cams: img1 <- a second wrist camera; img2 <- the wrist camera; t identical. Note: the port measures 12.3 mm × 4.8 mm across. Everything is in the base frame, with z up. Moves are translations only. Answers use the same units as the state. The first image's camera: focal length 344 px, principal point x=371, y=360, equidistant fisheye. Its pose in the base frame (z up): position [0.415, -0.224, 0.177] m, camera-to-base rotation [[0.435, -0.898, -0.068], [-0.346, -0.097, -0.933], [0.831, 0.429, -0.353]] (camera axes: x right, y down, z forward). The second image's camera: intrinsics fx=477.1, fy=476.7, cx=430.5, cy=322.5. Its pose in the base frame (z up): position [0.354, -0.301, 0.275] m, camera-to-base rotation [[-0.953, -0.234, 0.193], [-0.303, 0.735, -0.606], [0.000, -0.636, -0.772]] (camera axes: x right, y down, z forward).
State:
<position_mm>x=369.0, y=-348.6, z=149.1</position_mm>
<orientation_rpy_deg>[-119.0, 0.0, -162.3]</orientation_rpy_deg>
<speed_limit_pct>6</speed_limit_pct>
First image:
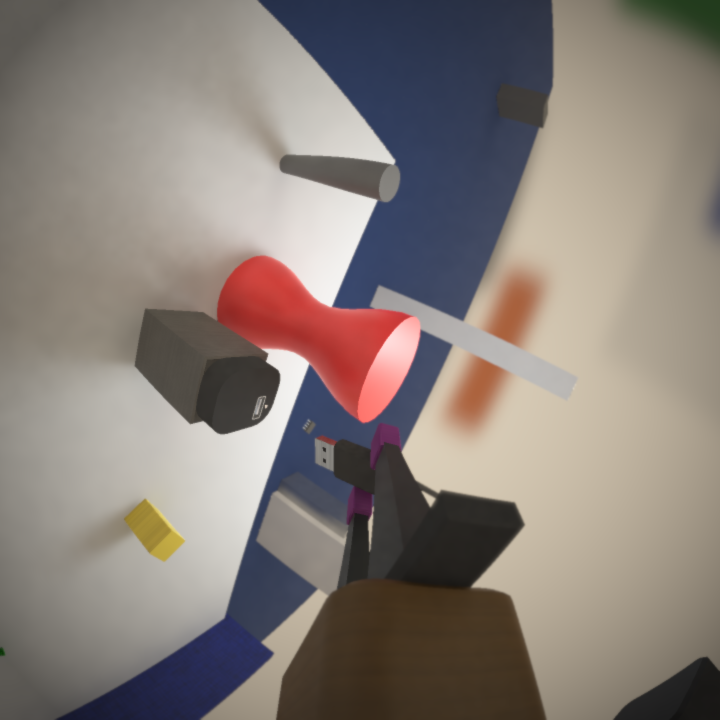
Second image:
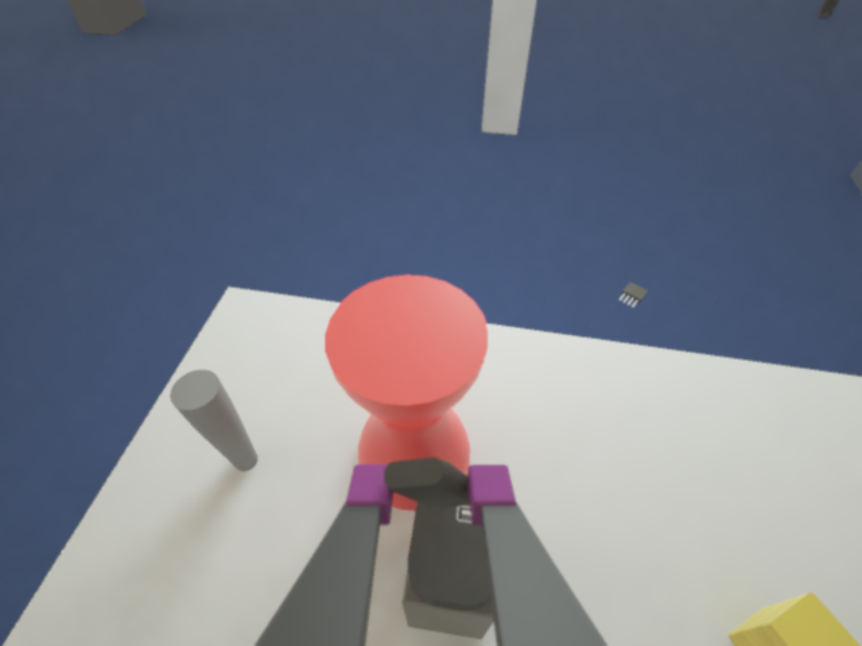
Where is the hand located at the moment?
x=369.0, y=-348.6, z=149.1
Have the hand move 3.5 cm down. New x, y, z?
x=369.0, y=-348.6, z=114.1
